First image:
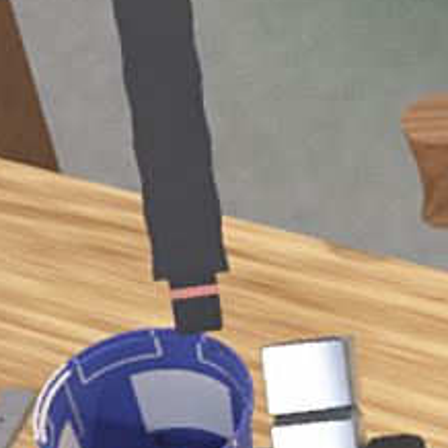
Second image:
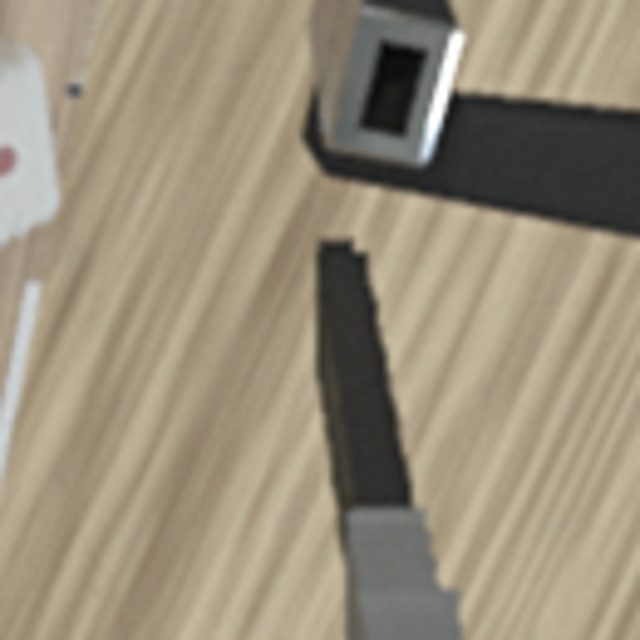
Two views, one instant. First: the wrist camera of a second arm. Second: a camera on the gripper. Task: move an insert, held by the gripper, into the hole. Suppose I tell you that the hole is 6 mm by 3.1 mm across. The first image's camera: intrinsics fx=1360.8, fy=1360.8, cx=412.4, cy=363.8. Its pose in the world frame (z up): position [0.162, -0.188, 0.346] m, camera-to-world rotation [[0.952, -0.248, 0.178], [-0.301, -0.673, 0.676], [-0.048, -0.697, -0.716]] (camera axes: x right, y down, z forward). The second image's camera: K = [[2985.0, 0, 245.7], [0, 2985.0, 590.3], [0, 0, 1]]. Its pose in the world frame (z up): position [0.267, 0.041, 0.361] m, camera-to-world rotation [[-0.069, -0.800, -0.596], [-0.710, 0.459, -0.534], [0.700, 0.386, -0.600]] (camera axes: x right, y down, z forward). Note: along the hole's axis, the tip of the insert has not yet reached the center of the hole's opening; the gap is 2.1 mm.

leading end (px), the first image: (200, 332)
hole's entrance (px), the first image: (307, 339)
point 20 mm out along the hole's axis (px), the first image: (284, 157)
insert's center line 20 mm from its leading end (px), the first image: (174, 153)
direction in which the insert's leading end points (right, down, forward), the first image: [0.13, 0.99, 0.07]
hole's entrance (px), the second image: (393, 89)
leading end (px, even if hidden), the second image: (334, 271)
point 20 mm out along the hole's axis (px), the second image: (420, 209)
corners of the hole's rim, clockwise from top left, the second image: (381, 40), (428, 50), (404, 138), (358, 128)
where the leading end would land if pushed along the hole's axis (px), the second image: (332, 258)
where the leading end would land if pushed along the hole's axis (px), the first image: (202, 351)
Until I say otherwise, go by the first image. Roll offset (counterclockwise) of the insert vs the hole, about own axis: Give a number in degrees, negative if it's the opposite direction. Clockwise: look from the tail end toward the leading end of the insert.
+13
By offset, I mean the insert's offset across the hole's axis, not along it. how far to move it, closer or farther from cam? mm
closer, 3.7 mm
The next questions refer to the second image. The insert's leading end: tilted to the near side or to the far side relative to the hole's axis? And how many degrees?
1° to the near side
